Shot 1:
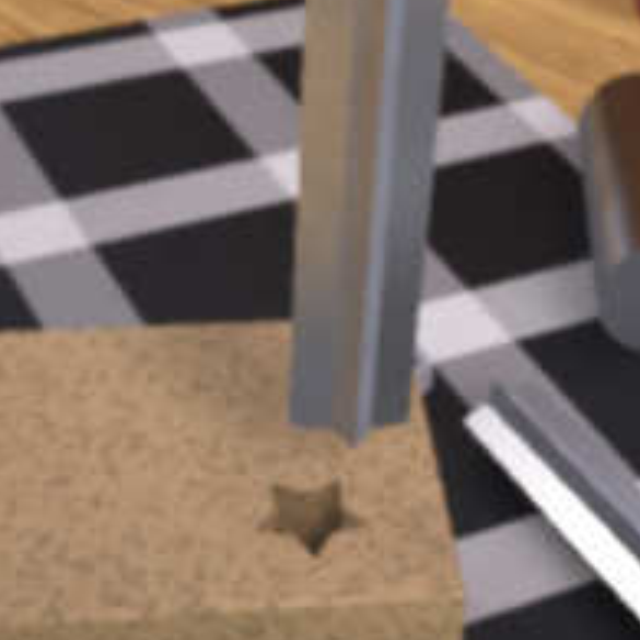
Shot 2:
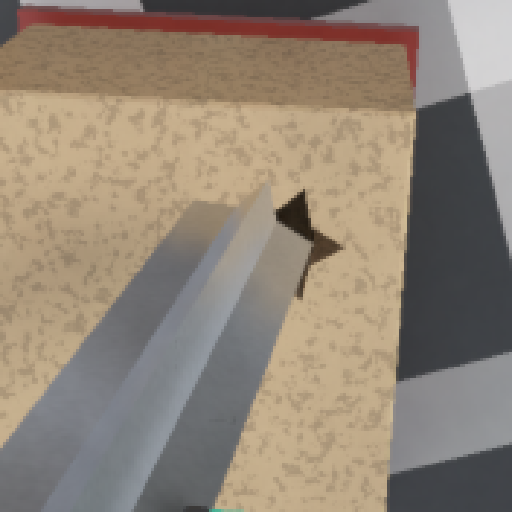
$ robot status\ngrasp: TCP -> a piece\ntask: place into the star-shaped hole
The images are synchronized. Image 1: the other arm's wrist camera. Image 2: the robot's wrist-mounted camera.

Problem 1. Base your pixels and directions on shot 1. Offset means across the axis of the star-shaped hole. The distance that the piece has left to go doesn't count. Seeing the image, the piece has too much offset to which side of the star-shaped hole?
The right
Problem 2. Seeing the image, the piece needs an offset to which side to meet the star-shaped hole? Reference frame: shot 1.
The left
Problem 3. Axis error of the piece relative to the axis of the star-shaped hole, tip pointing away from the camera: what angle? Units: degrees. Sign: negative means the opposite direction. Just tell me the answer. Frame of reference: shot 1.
-4
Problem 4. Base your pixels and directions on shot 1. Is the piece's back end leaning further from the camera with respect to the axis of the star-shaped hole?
Yes
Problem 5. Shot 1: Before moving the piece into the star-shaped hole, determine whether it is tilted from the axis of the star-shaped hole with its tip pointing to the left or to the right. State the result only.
Left
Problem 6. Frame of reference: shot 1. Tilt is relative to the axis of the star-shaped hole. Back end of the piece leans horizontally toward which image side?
Right
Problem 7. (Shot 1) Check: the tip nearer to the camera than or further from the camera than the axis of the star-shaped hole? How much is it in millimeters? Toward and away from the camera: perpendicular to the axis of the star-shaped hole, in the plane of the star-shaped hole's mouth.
Further, 4 mm
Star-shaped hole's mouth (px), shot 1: (309, 514)
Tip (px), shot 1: (345, 415)
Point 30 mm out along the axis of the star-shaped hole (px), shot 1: (311, 300)
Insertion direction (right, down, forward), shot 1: [-0.05, 0.71, 0.70]
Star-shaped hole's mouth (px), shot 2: (283, 244)
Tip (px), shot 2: (248, 239)
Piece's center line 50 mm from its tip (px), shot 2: (146, 423)
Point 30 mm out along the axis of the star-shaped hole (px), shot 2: (265, 342)
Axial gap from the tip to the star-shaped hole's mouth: 12 mm
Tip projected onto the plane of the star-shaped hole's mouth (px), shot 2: (256, 207)
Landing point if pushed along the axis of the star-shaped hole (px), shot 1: (343, 494)
